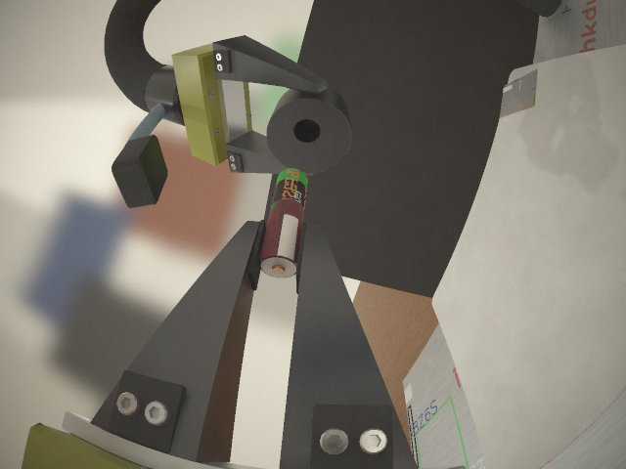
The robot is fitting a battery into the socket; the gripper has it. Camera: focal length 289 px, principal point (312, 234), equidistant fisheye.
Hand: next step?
Swing the battery's back end 3° to the near side, pivoting on its tip. Shift the battery 2.9 mm right. Then push it straight in.
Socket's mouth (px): (306, 131)
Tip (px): (292, 180)
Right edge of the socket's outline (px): (320, 133)
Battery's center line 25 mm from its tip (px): (286, 217)
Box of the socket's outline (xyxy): [293, 119, 320, 142]
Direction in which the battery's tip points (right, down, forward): [0.05, -0.75, 0.65]
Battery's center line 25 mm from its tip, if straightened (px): (286, 215)
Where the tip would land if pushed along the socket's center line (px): (302, 130)
